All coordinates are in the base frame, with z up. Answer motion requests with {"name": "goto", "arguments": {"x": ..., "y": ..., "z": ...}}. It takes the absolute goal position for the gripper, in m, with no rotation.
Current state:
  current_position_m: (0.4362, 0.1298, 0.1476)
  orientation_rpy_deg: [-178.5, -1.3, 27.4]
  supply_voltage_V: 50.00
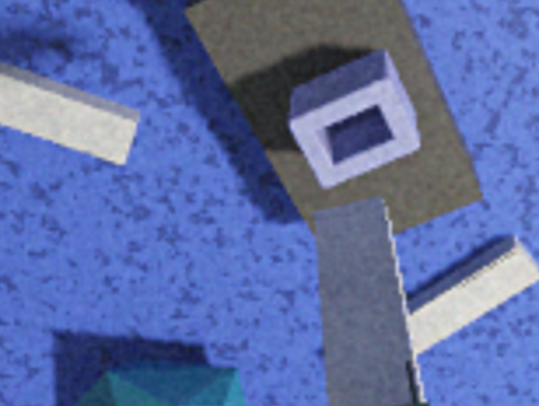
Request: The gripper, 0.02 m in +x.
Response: {"name": "goto", "arguments": {"x": 0.4562, "y": 0.1298, "z": 0.1476}}
